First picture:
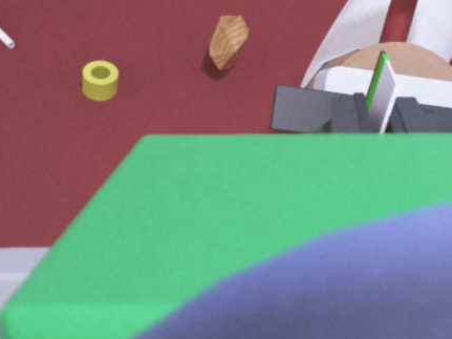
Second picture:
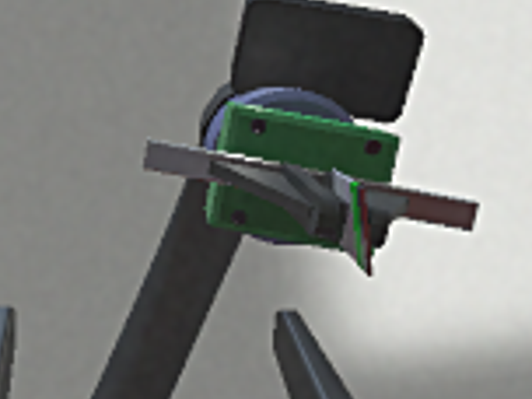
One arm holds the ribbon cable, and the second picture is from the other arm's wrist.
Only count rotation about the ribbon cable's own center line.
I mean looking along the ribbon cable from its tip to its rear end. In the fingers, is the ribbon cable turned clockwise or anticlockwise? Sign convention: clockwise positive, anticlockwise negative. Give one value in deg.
-17
